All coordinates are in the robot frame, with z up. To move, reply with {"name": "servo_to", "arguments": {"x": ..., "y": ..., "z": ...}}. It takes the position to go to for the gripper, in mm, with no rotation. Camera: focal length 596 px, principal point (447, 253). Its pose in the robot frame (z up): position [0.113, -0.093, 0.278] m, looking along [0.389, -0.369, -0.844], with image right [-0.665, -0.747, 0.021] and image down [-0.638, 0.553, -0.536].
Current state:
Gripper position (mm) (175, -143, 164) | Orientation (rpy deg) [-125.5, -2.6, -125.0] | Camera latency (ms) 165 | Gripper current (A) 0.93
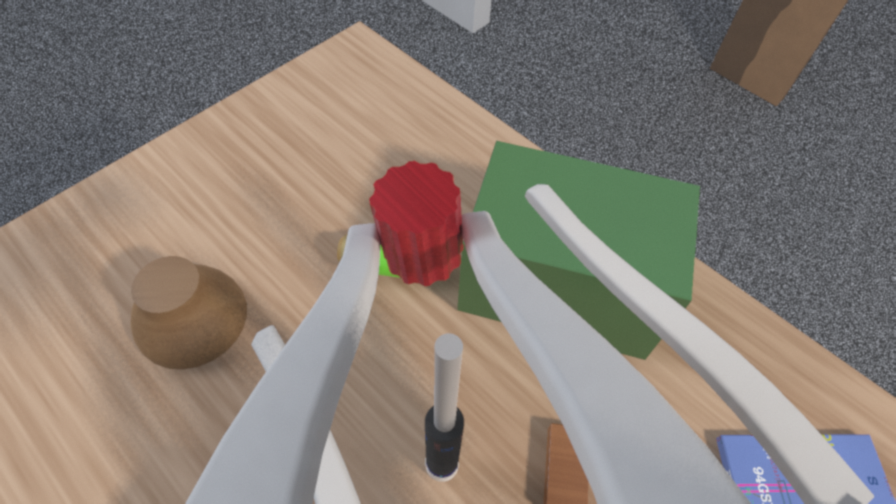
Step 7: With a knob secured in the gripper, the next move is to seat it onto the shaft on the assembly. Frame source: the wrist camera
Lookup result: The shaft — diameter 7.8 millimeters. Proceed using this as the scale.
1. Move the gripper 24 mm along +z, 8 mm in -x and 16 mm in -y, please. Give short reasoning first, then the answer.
Now at (175, -143, 164)
Move by (-8, -16, 24)
x: 175 - 8 = 167
y: -143 - 16 = -159
z: 164 + 24 = 188
Answer: {"name": "servo_to", "arguments": {"x": 167, "y": -159, "z": 188}}
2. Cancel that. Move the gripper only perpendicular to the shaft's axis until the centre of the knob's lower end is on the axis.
{"name": "servo_to", "arguments": {"x": 163, "y": -141, "z": 164}}
